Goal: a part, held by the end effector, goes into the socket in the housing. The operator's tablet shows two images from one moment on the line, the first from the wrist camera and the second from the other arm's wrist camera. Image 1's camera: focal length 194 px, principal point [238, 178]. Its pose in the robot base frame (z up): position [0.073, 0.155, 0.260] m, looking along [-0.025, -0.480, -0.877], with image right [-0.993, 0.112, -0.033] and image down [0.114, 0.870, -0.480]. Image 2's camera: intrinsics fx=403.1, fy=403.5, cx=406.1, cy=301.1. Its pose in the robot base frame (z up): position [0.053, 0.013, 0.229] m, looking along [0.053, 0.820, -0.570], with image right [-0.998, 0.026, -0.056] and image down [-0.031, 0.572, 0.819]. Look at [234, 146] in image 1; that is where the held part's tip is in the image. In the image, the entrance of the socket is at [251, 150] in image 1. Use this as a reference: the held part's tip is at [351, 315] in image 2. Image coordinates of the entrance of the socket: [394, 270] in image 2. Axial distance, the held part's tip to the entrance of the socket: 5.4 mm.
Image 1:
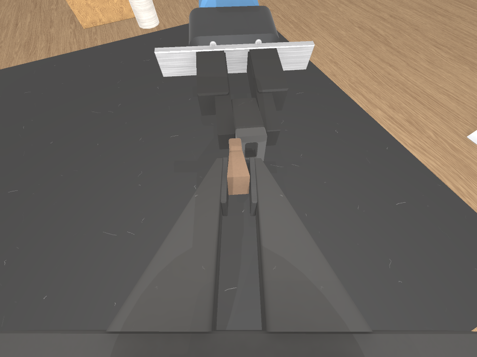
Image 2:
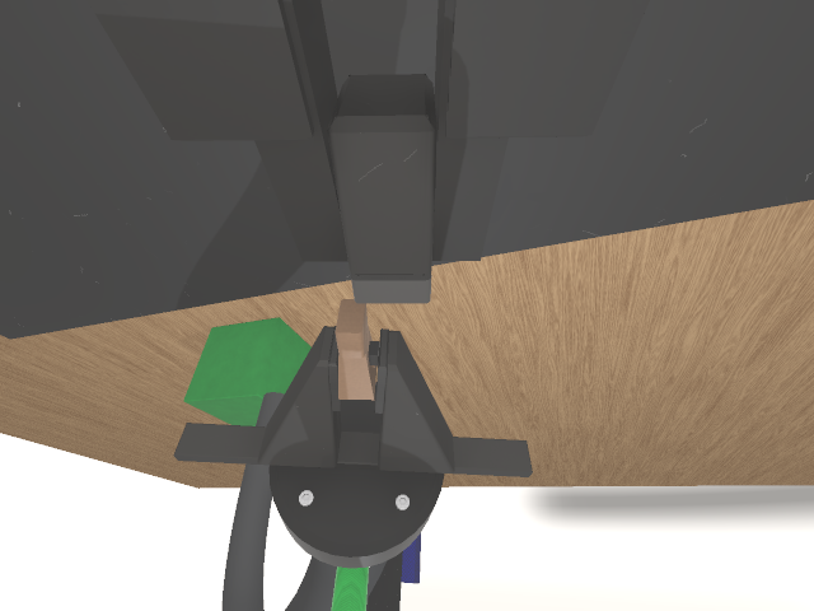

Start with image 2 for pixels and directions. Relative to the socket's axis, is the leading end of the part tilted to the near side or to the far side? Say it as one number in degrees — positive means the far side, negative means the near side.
0.4
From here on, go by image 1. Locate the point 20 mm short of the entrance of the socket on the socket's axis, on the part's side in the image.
[256, 177]
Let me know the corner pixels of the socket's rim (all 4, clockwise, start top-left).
[245, 143], [257, 142], [256, 157], [245, 157]
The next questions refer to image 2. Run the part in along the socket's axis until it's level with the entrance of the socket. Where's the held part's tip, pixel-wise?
[348, 299]
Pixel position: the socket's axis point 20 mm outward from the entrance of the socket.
[396, 324]
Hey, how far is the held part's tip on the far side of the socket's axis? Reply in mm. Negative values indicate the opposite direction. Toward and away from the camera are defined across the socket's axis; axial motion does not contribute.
-7.9
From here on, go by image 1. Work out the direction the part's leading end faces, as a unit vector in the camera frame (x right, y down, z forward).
[-0.07, -0.79, 0.62]
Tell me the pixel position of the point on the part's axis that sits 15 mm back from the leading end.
[236, 167]
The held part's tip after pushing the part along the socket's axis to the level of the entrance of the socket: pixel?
[234, 139]
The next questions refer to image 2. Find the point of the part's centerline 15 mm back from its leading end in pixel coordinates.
[355, 354]
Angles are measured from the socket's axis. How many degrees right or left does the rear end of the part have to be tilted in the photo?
2.0° right.
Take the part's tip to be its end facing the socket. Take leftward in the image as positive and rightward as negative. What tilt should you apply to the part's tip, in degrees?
2.0°
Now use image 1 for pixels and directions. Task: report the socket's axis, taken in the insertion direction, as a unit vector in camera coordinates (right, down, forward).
[-0.11, -0.79, 0.60]
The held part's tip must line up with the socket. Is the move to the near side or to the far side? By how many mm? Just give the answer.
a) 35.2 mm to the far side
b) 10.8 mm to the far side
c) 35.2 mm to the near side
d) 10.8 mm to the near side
b
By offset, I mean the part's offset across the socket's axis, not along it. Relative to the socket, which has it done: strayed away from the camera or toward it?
toward
